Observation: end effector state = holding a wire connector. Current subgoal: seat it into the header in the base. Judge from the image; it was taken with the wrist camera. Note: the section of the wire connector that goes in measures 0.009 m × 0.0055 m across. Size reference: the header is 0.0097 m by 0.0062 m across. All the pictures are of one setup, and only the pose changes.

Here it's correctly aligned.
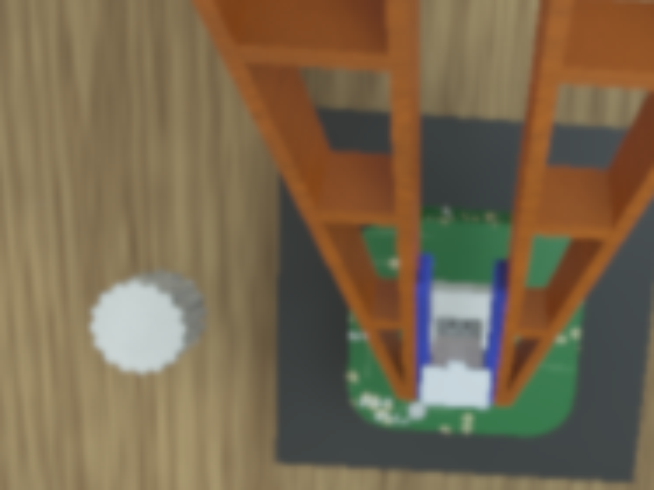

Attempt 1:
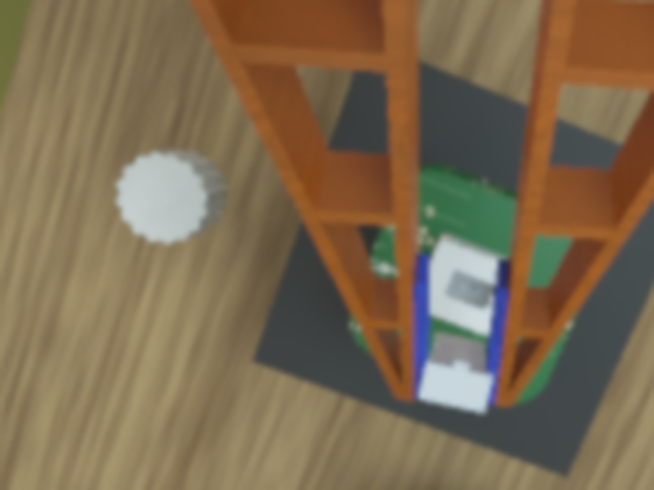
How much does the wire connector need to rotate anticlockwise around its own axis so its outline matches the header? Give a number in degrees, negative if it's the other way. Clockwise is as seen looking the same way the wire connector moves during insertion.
-8

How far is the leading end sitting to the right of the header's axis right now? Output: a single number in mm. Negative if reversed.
-2

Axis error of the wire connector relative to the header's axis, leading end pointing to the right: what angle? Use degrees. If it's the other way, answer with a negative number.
0

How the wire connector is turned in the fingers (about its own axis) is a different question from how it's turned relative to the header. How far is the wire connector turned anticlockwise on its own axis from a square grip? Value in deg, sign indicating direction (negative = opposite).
-10

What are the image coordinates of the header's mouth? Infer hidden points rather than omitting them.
(470, 290)

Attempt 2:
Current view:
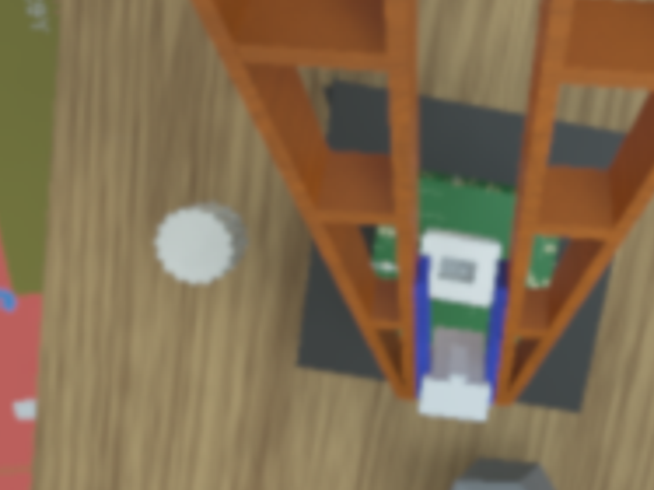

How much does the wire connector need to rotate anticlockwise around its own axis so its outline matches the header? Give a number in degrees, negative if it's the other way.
-3

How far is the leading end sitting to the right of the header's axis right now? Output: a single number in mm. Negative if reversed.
1

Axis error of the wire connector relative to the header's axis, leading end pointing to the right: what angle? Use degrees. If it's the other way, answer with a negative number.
1

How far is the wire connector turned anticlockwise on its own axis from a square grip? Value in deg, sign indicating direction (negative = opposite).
-4

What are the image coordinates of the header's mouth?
(457, 270)

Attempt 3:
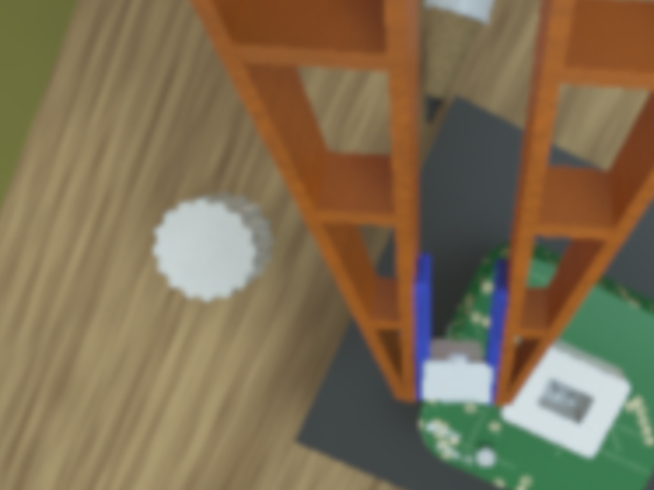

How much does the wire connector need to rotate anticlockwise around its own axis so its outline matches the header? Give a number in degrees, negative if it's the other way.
-22

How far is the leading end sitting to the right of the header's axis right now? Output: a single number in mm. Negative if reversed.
-19

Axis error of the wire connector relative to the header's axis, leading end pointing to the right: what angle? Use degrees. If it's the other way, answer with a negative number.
-3

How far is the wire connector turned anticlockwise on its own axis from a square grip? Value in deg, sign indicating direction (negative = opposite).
0

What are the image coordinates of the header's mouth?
(565, 401)

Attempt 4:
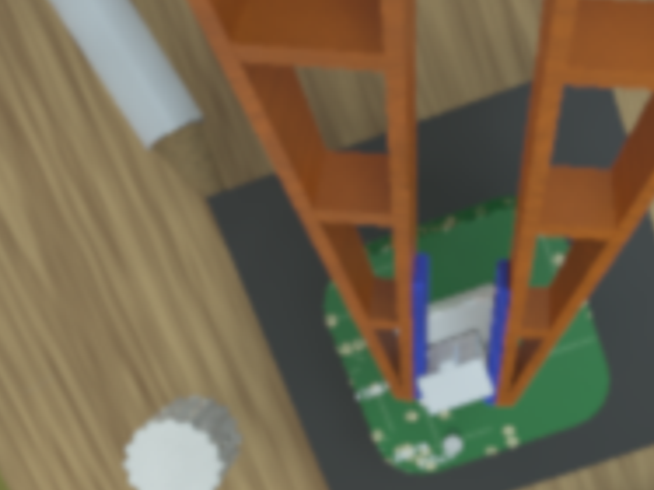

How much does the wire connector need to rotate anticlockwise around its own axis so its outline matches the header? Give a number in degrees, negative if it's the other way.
0

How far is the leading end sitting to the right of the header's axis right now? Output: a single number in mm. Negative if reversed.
0

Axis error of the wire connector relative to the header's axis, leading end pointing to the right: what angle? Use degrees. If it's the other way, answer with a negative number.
0

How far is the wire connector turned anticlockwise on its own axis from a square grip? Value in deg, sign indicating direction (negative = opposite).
23

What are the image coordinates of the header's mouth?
(458, 351)

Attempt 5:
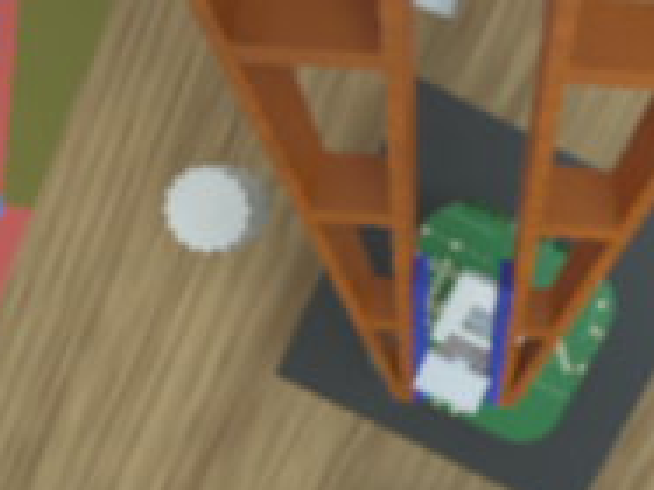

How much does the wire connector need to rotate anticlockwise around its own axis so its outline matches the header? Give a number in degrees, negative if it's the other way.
-2

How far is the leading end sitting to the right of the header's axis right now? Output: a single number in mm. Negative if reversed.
-2

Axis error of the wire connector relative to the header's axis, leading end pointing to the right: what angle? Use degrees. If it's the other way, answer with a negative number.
2

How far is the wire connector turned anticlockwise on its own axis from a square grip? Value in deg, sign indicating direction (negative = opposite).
-21

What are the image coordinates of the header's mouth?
(486, 325)

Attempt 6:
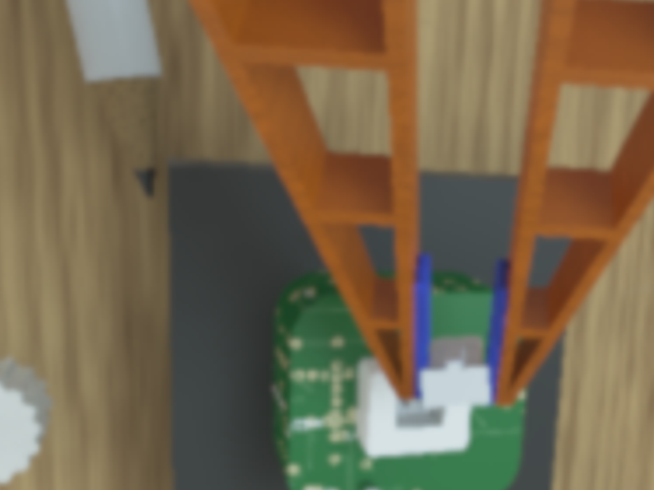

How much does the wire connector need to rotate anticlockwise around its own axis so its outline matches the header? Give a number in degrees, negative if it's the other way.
-8

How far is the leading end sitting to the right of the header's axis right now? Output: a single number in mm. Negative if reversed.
6

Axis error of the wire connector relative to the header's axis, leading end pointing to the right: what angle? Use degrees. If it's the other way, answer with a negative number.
20

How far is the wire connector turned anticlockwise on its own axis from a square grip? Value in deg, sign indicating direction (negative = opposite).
8

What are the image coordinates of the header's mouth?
(420, 412)

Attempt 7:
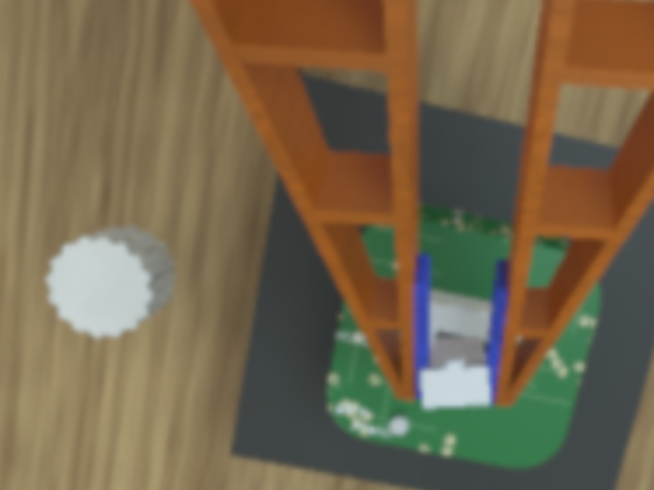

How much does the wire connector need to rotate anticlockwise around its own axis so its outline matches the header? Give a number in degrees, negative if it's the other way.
-16

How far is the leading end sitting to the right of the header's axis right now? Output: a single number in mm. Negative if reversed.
0

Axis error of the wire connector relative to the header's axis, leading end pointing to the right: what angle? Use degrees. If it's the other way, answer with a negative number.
1

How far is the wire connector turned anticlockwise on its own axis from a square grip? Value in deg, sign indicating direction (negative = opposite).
7

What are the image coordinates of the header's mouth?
(458, 351)
